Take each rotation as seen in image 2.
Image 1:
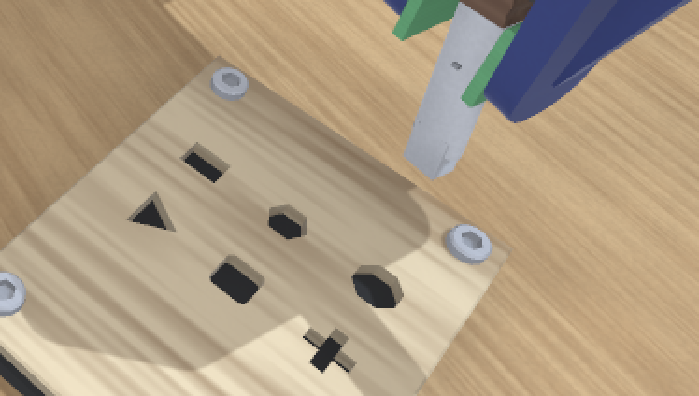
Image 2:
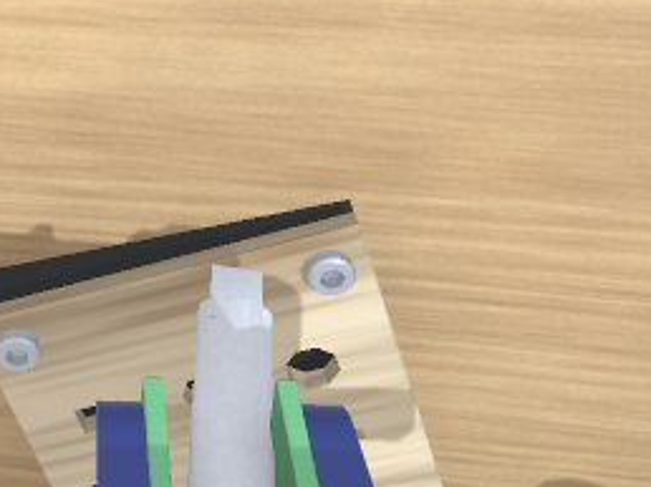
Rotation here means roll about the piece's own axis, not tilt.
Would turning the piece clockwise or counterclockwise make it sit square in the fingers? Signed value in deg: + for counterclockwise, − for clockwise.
0

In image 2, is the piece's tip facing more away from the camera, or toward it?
away
